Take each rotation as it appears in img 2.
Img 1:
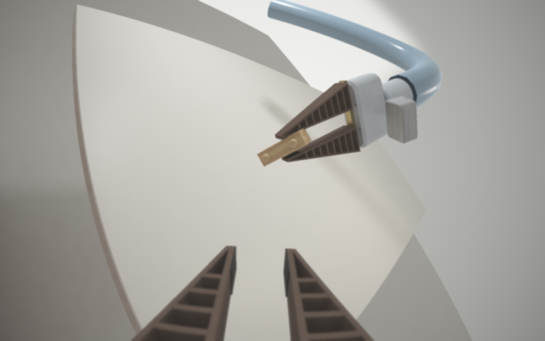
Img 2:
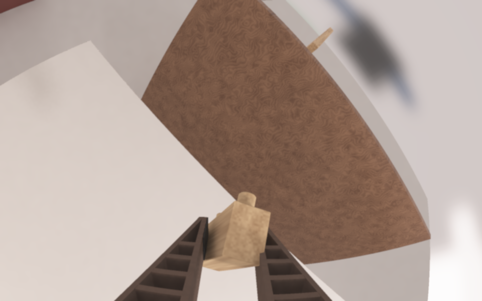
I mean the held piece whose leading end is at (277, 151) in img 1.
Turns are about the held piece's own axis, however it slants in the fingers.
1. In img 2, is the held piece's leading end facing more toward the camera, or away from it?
away
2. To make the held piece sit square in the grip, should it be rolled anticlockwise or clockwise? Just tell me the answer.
anticlockwise
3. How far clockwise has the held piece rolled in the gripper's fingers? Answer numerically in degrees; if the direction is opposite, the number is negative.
18.8
